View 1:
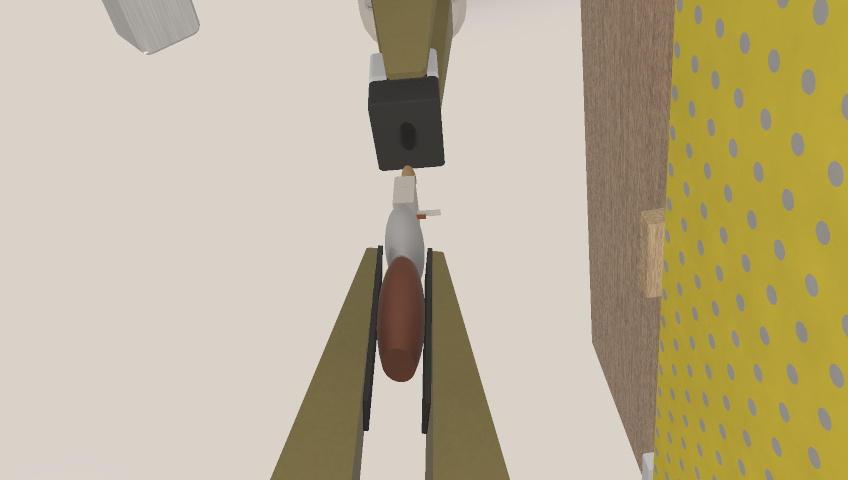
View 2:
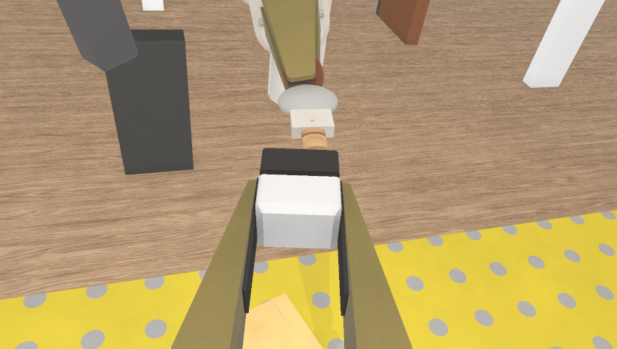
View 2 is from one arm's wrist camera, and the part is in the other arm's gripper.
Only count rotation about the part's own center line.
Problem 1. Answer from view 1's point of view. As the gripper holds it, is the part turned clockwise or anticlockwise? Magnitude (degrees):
8° anticlockwise

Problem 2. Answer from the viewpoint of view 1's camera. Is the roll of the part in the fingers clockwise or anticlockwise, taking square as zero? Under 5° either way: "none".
Anticlockwise

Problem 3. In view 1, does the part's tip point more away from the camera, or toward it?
Away
